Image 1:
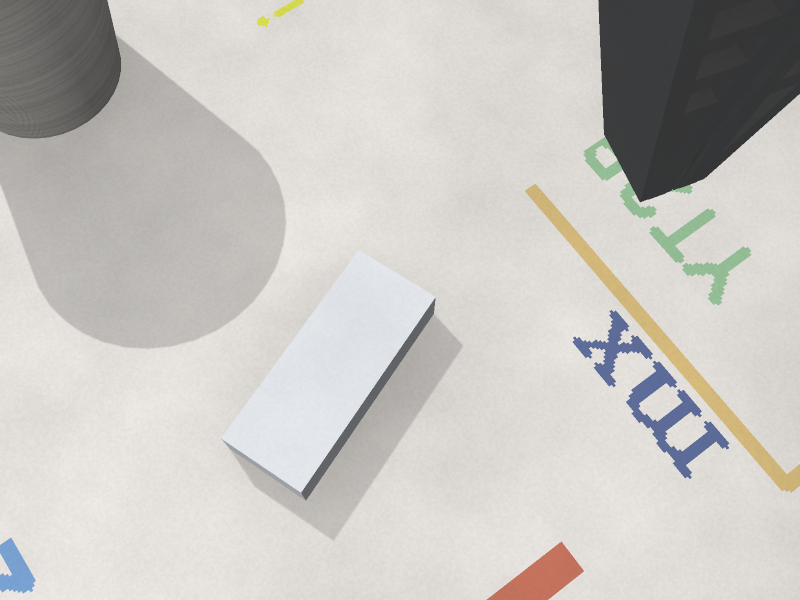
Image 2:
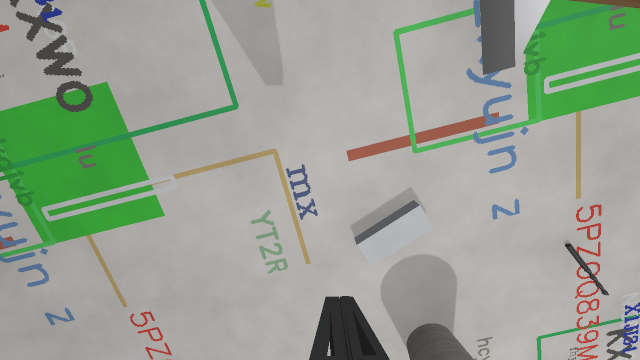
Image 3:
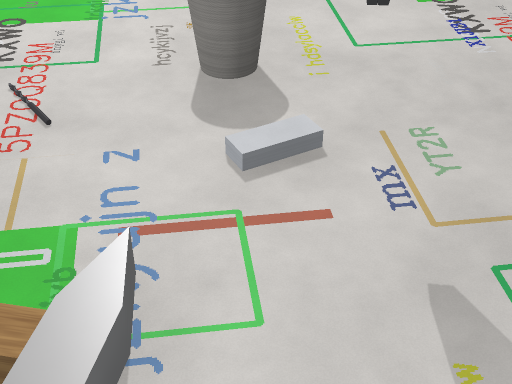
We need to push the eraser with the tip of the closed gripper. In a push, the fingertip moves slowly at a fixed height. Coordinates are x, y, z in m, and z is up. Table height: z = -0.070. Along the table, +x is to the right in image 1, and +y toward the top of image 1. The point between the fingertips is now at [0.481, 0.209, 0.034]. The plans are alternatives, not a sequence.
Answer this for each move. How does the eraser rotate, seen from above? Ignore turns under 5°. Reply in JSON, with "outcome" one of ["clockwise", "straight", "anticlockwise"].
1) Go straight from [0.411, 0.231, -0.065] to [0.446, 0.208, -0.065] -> {"outcome": "clockwise"}
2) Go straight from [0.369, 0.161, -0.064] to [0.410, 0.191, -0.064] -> {"outcome": "straight"}
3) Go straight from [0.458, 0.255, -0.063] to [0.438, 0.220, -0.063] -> {"outcome": "straight"}
